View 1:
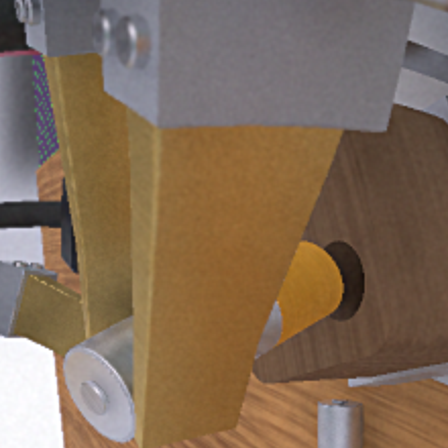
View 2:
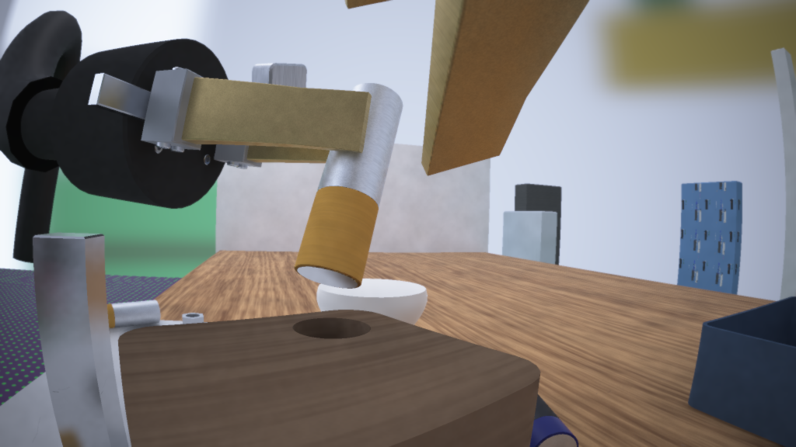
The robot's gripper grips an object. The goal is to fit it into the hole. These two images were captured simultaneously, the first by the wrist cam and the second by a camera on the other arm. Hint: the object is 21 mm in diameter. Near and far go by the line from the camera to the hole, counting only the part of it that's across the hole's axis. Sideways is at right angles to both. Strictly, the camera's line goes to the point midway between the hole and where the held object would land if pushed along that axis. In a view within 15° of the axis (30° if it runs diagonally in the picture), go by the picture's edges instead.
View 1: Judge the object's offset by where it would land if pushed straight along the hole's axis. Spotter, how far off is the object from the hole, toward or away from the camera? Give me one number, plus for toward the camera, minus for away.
+5.8 mm

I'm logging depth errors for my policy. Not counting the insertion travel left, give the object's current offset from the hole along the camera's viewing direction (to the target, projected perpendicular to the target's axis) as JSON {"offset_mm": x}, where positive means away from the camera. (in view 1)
{"offset_mm": -5.8}

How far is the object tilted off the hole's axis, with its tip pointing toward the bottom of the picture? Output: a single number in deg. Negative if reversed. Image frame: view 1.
-18

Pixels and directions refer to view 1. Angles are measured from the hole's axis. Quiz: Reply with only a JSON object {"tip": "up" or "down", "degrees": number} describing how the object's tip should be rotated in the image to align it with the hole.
{"tip": "down", "degrees": 18}

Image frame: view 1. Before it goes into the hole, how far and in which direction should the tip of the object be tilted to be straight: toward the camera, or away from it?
20° toward the camera

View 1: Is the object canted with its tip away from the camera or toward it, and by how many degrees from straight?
Tip away from the camera, 20°
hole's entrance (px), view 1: (338, 281)
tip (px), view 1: (308, 279)
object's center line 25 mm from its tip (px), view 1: (247, 310)
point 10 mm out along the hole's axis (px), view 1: (308, 279)
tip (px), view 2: (327, 278)
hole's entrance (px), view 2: (331, 327)
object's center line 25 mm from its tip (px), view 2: (346, 205)
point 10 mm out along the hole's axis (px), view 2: (331, 294)
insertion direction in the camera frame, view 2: [-0.03, 1.00, 0.02]
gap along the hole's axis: 13.9 mm
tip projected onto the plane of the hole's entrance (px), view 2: (327, 322)
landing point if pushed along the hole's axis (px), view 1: (351, 280)

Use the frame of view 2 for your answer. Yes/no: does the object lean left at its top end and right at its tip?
no

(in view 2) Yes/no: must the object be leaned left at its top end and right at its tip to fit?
yes
